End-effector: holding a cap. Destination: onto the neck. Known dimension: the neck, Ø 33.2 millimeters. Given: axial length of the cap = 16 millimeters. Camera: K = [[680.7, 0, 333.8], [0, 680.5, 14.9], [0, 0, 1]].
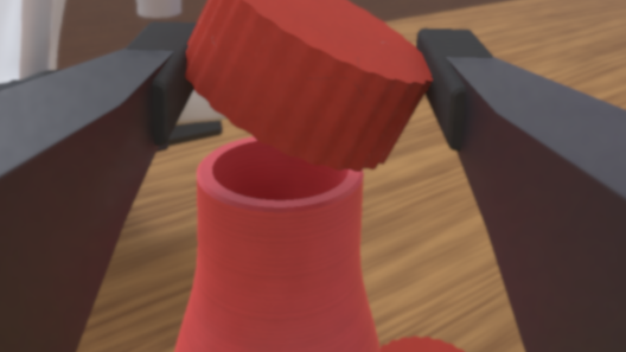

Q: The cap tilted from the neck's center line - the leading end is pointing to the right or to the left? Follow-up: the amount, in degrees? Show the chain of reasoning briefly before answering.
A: Leading end at (288, 100)
10 mm back along its center line: (314, 50)
If it were straight, that would be at (289, 44)
The difference has a component of 25.1 px to the right
At about 5.94 px/mm, that's 25.1 / 5.94 = 4.2 mm
Its top leans asin(4.2 / 10) = 25° that way, so its leading end points to the left
Answer: Left, 25 degrees
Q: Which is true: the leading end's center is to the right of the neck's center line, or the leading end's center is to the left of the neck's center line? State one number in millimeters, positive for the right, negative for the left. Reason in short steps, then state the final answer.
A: Leading end at (288, 100), neck at (280, 166)
Gap along the axis ≈ 19.9 mm
Pushed straight on, it lands at (286, 204)
Its miss has a component of 6.2 px to the right
Scale that way ≈ 5.29 px/mm
Offset = 6.2 / 5.29 = 1.2 mm
Answer: 1.2
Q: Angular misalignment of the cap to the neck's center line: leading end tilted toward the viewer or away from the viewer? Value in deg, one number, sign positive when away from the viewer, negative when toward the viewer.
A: 3
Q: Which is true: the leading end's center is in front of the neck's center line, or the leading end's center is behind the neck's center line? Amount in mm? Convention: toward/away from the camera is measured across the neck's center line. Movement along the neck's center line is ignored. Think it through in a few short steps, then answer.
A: Leading end at (288, 100), neck at (280, 166)
Gap along the axis ≈ 19.9 mm
Pushed straight on, it lands at (286, 204)
Its miss has a component of 38.2 px toward the viewer
Scale that way ≈ 2.52 px/mm
Offset = 38.2 / 2.52 = 15.2 mm
Answer: In front, 15.2 mm
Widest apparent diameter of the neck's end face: 160 px
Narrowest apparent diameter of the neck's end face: 73 px
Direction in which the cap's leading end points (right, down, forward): [-0.45, 0.86, 0.23]
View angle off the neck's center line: 64 degrees
